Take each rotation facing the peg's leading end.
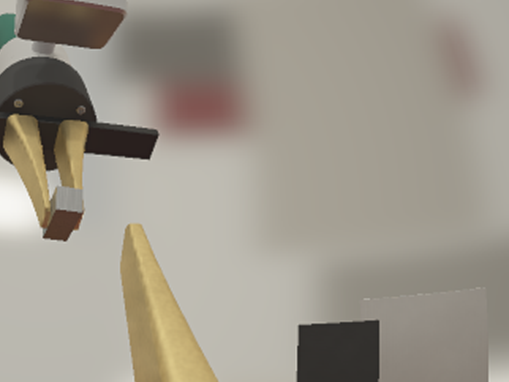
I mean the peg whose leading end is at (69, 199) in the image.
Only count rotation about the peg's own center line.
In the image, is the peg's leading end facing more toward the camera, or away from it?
toward
